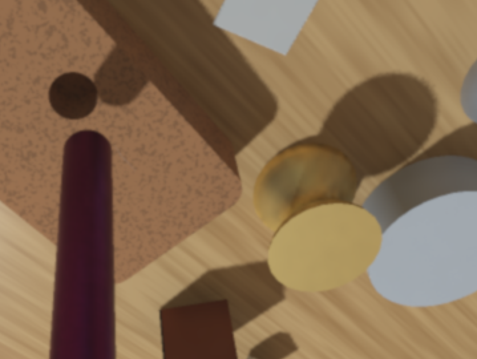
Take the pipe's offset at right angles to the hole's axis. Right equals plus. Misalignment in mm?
4.0 mm

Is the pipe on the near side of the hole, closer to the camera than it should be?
No

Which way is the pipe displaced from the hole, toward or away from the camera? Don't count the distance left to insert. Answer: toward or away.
away

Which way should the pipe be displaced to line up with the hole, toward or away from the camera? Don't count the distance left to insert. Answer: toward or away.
toward
